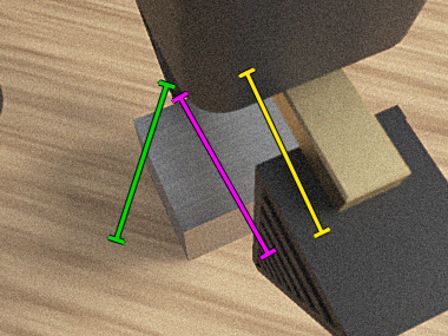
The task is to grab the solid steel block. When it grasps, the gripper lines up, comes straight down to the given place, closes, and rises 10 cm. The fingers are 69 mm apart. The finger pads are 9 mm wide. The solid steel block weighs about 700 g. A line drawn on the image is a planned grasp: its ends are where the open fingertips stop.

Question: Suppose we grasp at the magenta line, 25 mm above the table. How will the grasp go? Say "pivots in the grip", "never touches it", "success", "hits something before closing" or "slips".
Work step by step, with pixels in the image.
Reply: Open fingertips: [180, 97] and [268, 253]
Way in: clear.
The fingers overlap it by 21 mm from their tips.
Width at the pads: 42 mm
Once gripped, the pads press on it head-on.
Weight: about 700 g
Center of mass: [221, 171], 1 mm horizontally from the middle of where it's gripped
The pads can hold that.
Answer: success
